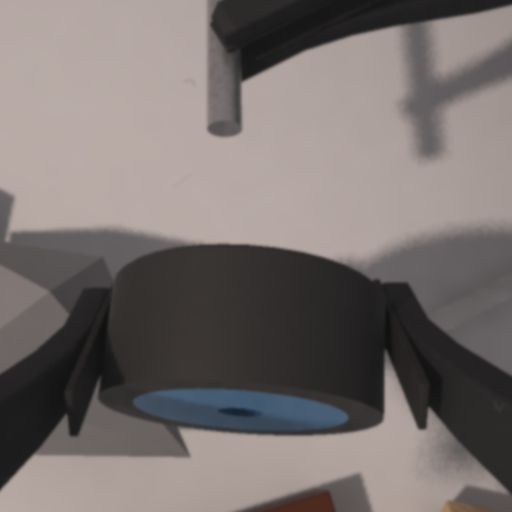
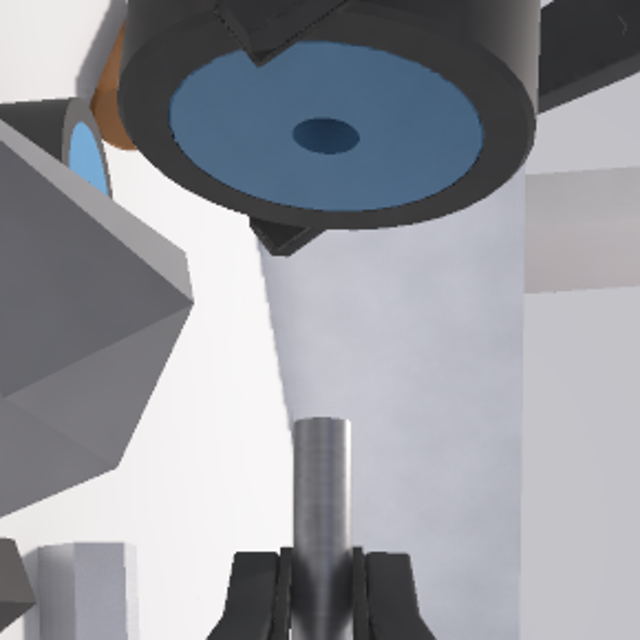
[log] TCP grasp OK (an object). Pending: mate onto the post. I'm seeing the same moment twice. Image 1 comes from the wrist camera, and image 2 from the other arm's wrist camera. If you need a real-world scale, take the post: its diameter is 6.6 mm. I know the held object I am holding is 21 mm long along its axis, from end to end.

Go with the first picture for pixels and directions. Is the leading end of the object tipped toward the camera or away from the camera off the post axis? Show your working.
If it were straight, the object would be seen about 75° from end-on
It's seen about 71° from end-on
Its back end leans 75 - 71 = 4° toward the camera, so its leading end points away from the camera
So: away
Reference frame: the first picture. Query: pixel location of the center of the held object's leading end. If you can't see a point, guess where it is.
(249, 294)
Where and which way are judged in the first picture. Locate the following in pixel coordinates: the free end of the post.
(224, 129)
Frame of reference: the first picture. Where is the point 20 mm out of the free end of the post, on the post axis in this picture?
(225, 229)
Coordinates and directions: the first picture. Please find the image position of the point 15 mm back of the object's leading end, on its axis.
(243, 378)
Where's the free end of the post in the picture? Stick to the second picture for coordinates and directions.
(322, 424)
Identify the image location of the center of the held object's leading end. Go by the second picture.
(325, 136)
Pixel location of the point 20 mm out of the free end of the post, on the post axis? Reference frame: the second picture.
(323, 253)
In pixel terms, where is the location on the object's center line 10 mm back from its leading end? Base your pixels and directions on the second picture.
(331, 58)
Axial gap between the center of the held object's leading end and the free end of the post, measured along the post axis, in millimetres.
32.2 mm
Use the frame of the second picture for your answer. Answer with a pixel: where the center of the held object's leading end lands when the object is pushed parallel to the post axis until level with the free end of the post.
(324, 415)
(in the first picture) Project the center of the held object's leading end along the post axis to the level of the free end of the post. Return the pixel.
(246, 128)
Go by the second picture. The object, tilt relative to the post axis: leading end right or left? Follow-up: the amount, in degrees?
left, 4°
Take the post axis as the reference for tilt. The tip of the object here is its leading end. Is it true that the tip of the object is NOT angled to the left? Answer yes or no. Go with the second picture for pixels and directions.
no
